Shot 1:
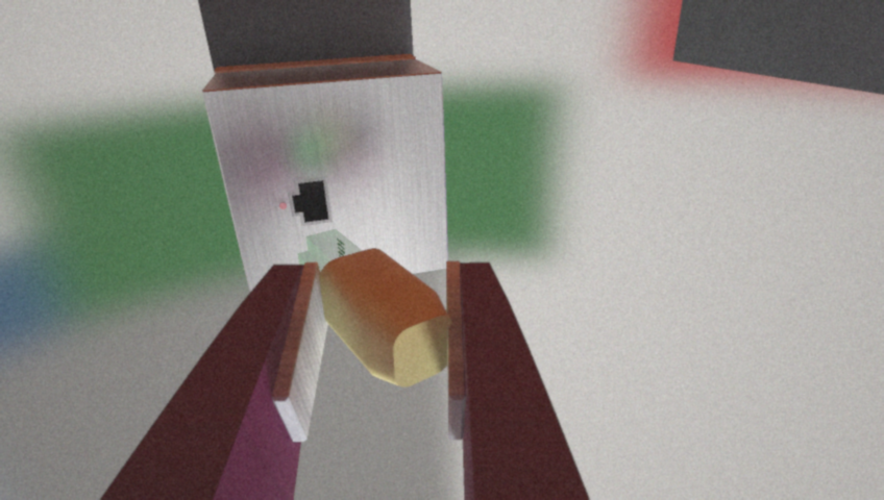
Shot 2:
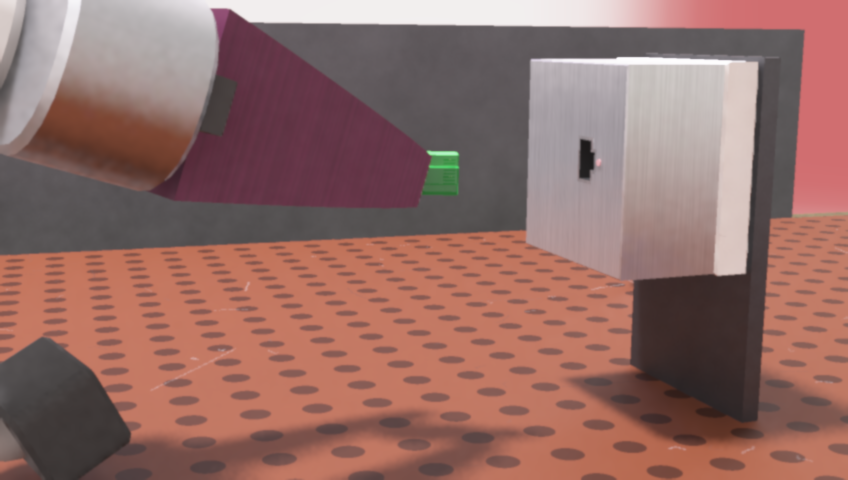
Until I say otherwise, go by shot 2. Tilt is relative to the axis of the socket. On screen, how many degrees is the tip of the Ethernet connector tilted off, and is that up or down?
3°, down
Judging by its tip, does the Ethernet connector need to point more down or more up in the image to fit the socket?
up
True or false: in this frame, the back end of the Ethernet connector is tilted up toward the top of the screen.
True
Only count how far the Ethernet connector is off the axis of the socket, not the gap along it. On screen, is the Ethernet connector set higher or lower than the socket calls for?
lower
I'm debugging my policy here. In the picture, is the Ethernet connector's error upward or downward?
Downward
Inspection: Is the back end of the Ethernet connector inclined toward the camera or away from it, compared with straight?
The back end is inclined 19° away from the camera.
